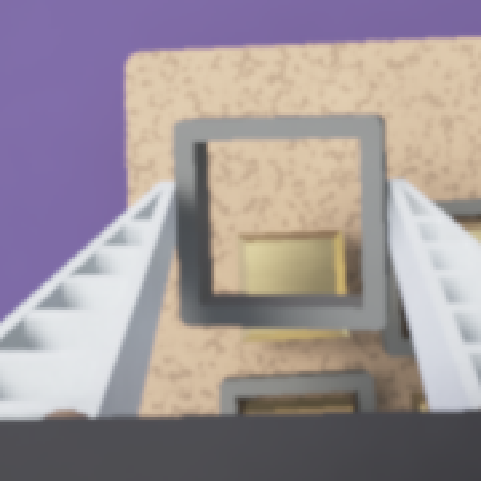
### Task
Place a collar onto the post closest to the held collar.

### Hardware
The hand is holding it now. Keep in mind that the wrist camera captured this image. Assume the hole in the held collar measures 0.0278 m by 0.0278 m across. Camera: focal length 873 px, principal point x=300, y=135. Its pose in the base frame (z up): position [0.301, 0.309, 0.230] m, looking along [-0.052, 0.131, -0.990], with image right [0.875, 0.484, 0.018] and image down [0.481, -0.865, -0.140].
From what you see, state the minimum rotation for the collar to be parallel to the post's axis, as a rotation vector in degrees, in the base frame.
[-16, 4, 0]

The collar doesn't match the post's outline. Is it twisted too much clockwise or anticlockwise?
clockwise

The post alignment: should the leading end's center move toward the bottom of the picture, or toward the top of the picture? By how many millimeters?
down, 13 mm

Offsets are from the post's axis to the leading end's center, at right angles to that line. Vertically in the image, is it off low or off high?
High

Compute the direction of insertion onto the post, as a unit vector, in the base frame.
[0.00, 0.00, -1.00]

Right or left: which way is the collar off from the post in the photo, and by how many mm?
Left, 1 mm

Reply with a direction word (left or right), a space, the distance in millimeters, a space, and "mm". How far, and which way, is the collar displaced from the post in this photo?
left 1 mm

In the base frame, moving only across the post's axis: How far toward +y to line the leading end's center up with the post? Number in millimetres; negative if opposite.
-11

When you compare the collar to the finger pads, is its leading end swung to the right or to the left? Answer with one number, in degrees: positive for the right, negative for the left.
12

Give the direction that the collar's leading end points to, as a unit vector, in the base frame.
[0.08, 0.27, -0.96]

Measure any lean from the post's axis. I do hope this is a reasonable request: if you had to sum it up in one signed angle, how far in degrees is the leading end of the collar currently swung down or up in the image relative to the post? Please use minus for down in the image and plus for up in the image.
+12°

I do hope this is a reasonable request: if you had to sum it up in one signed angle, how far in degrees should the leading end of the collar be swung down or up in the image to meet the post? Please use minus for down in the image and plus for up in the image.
-12°

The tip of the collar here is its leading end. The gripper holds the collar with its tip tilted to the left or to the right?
The tip is tilted to the right.

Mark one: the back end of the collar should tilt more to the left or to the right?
right

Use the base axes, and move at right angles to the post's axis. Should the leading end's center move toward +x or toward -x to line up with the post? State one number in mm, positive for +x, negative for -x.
7

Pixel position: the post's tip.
x=292, y=285

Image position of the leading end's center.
x=287, y=215

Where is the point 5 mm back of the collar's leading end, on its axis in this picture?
x=282, y=220

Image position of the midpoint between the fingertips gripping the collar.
x=282, y=206

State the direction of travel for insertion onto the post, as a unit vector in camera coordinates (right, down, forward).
[-0.02, 0.14, 0.99]

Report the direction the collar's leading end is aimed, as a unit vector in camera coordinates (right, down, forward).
[0.18, -0.06, 0.98]

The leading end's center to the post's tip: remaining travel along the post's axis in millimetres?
Hard to tell from nearly end-on: probably 37 to 58 mm. A look from the side would help.

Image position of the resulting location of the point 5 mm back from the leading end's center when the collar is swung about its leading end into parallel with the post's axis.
x=288, y=214

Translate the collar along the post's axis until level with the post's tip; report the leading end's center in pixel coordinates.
x=287, y=224
